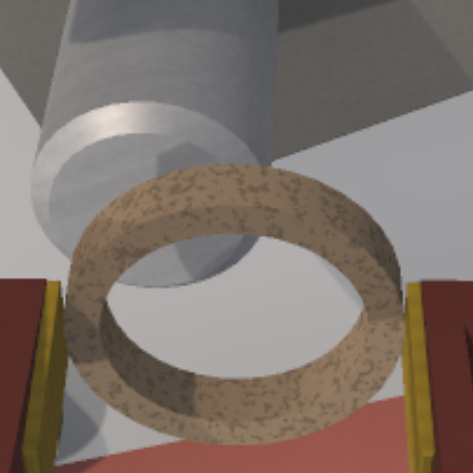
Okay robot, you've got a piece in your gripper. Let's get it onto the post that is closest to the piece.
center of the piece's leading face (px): (235, 288)
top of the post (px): (147, 212)
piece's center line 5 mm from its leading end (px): (234, 328)
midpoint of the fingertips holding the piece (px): (234, 317)
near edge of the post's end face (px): (154, 133)
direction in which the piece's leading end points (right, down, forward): [0.00, -0.66, 0.75]
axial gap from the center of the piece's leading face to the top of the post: 6.8 mm
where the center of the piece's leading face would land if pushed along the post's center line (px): (239, 239)
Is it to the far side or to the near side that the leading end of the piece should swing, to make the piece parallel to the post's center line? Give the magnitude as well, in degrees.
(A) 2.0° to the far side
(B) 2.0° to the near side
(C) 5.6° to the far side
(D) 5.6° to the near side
A
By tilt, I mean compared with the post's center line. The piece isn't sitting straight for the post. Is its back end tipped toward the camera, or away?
Away
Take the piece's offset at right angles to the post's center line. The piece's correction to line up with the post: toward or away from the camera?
Toward
